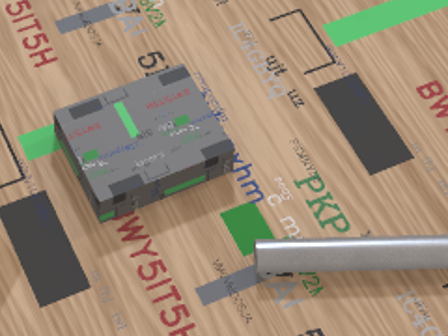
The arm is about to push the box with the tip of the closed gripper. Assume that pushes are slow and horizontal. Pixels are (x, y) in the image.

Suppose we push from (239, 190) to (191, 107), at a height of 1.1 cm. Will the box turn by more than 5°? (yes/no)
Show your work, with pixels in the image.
In the image, it goes mostly up.
The center of mass is at (143, 141).
The push's line passes right of the center of mass.
Pushing up, right of the center of mass, turns it counterclockwise.
Answer: yes
